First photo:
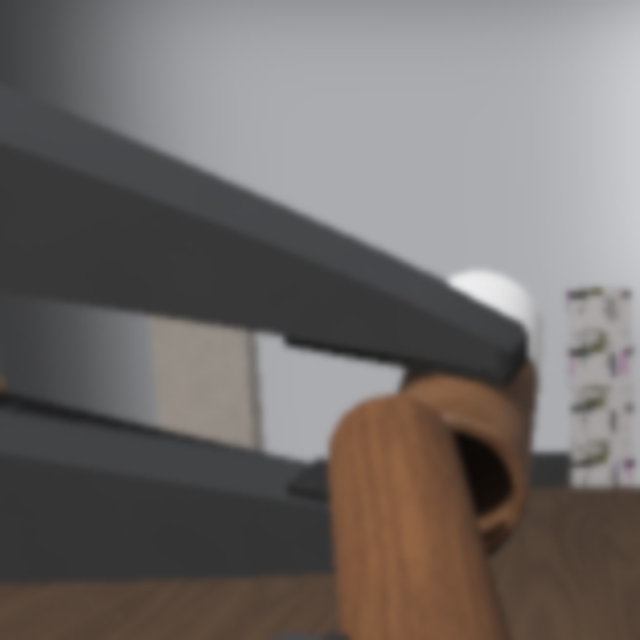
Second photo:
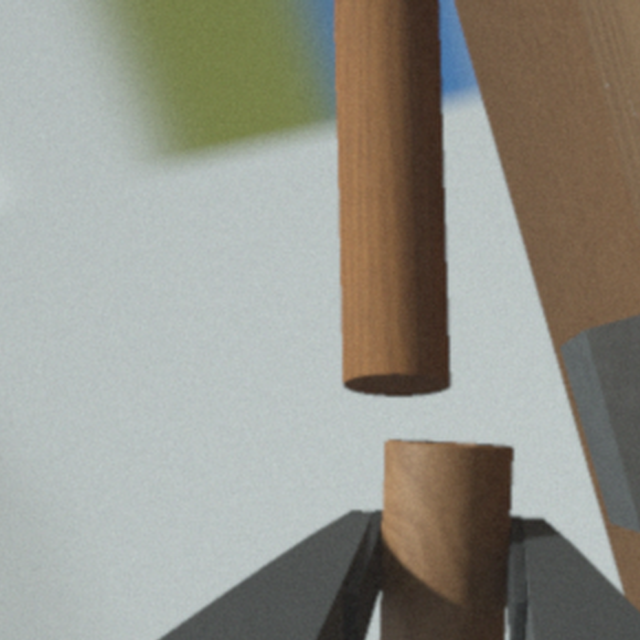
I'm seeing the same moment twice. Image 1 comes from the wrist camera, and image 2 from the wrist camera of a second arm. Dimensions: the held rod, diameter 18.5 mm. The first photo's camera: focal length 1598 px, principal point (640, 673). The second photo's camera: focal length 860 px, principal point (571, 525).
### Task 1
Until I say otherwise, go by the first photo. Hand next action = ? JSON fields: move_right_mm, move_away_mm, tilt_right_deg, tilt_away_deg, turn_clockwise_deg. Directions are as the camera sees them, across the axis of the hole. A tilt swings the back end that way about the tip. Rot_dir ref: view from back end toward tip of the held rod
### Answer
{"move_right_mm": 9.2, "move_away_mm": 7.4, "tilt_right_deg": -9, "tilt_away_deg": 6, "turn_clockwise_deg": 0}
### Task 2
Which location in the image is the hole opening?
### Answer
(449, 490)
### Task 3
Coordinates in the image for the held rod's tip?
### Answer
(392, 456)
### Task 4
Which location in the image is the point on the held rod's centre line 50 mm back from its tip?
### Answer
(418, 603)
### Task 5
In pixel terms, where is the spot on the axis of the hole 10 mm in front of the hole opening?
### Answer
(442, 518)
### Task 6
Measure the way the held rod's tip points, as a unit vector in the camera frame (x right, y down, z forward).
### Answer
[-0.19, -0.46, 0.87]
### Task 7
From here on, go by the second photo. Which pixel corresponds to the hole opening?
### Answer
(450, 442)
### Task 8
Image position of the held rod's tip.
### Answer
(397, 385)
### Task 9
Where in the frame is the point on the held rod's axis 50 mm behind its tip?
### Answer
(390, 107)
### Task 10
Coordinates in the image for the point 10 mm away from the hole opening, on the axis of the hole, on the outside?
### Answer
(452, 388)
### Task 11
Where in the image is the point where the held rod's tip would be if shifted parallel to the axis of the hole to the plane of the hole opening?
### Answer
(395, 441)
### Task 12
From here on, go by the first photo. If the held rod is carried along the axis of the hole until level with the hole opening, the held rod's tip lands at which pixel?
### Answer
(400, 430)
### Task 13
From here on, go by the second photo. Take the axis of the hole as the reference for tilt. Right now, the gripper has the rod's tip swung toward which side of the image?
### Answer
Right
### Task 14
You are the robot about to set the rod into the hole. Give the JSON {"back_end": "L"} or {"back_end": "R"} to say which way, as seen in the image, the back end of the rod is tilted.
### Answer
{"back_end": "L"}
